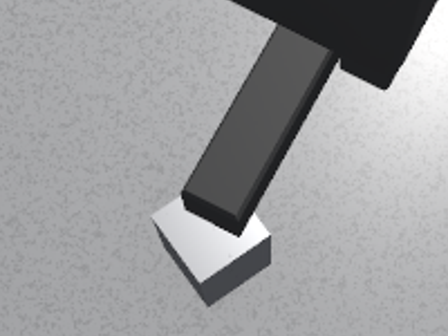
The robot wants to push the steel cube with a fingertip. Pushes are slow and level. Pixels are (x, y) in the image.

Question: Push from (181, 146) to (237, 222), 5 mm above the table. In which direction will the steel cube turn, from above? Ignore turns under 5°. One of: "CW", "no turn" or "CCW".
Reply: CW
